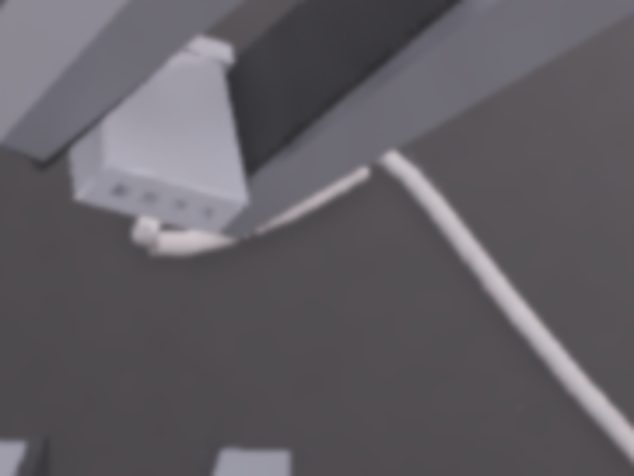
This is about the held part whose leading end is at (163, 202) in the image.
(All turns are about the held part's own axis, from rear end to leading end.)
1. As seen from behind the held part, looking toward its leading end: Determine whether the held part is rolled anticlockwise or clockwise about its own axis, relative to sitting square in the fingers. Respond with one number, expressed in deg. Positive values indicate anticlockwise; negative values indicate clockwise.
-9.4

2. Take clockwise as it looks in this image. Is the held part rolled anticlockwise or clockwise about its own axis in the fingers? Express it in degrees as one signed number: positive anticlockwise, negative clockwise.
9.4

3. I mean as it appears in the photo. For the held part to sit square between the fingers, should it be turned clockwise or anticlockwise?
Clockwise
